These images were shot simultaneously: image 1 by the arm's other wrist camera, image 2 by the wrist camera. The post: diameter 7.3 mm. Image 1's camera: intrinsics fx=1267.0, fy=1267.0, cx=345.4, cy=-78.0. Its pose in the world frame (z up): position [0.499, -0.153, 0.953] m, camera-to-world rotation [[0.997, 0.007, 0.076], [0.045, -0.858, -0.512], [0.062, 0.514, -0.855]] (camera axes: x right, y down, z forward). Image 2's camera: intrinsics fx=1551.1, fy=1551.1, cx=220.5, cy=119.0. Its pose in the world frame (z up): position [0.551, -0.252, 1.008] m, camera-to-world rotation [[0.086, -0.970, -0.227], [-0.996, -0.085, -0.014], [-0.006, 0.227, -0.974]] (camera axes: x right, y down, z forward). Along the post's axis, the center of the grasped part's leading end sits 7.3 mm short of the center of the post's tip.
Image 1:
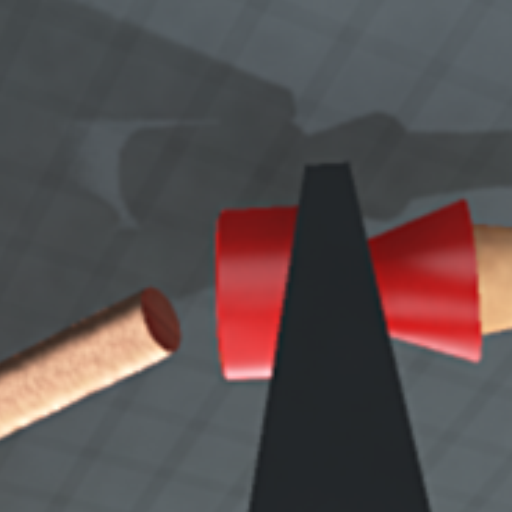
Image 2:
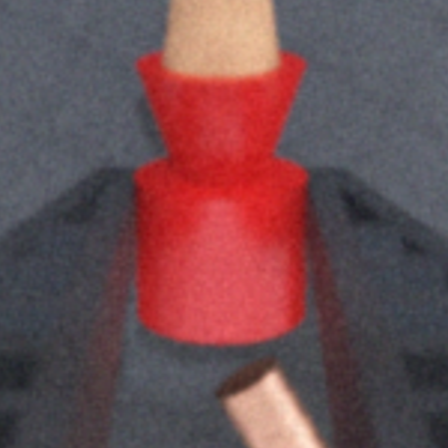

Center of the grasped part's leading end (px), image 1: (223, 293)
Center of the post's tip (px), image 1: (161, 319)
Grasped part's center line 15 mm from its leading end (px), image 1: (365, 284)
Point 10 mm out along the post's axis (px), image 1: (239, 280)
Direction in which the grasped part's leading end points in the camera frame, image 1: [-1.00, 0.06, -0.01]
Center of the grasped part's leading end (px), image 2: (221, 312)
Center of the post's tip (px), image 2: (246, 377)
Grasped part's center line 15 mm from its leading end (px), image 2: (221, 172)
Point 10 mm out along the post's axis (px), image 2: (198, 297)
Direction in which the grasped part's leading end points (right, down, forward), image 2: [0.00, 0.97, 0.25]
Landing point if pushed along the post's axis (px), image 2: (255, 370)
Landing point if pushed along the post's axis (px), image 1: (167, 320)

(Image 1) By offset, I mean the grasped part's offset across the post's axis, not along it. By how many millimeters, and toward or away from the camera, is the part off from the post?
1 mm away from the camera.

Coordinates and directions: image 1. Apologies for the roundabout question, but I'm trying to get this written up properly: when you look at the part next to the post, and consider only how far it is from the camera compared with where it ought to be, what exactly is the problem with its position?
It's too far from the camera

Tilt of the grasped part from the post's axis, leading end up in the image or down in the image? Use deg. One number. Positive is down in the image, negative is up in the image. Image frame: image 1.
-22.4

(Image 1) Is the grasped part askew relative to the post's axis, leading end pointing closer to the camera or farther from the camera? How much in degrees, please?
19.2° closer

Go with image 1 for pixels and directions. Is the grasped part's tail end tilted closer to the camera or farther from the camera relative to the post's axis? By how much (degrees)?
19.2° farther

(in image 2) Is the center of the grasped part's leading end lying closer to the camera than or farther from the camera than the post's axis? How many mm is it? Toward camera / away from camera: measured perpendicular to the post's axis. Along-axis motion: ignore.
0 mm
